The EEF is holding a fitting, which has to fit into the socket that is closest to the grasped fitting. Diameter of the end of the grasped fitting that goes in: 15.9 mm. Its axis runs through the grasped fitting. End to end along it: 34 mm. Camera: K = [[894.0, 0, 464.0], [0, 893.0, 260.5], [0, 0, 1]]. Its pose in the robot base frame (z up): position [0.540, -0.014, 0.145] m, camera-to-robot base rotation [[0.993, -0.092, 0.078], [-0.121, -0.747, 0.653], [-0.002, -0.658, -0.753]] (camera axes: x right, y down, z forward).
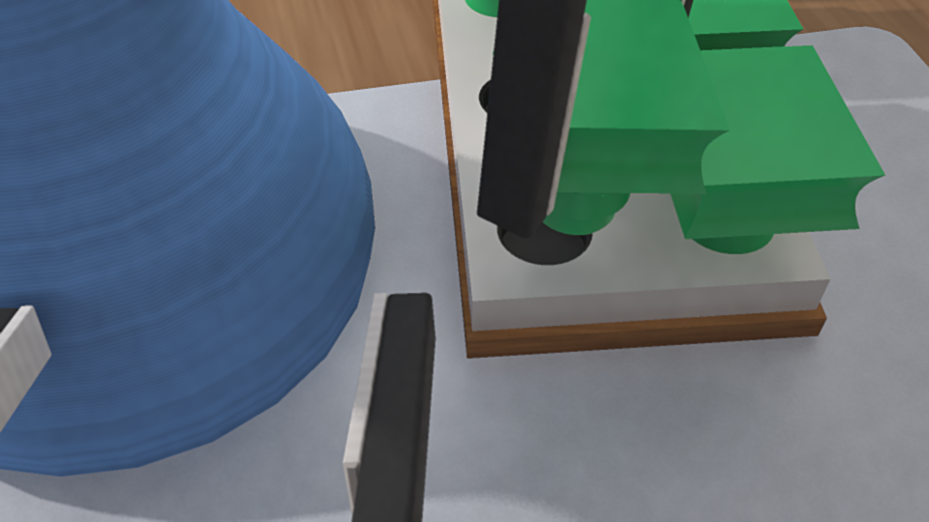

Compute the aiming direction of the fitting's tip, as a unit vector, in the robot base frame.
[-0.07, 0.00, -1.00]
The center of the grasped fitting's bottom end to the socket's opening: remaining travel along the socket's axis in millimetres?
11.4 mm
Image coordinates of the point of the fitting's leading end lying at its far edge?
(575, 178)
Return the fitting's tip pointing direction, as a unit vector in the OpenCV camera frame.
[-0.06, 0.66, 0.75]
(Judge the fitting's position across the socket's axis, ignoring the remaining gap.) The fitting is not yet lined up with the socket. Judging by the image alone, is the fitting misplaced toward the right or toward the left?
Toward the right
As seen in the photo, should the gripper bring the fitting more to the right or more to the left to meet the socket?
It should bring it more to the left.
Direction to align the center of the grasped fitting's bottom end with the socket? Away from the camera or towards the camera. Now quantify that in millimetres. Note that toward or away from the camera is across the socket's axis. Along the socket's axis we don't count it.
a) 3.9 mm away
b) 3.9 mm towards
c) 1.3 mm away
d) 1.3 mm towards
a
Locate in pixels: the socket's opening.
(544, 229)
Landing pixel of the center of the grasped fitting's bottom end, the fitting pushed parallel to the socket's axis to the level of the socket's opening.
(567, 246)
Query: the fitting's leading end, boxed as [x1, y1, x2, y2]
[532, 177, 613, 234]
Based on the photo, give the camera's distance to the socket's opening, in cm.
17.9 cm
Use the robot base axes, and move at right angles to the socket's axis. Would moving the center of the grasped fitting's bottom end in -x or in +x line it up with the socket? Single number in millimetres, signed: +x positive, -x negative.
-3.6
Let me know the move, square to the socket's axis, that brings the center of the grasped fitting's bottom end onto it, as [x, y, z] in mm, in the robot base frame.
[-3.6, 5.0, 0.0]
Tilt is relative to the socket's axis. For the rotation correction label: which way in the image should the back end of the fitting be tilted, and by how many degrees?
Left, 4°
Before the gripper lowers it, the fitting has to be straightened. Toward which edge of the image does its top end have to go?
Left
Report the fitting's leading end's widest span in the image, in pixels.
81 px
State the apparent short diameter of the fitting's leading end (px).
56 px
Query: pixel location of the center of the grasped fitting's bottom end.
(572, 205)
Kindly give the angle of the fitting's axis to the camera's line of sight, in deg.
46°
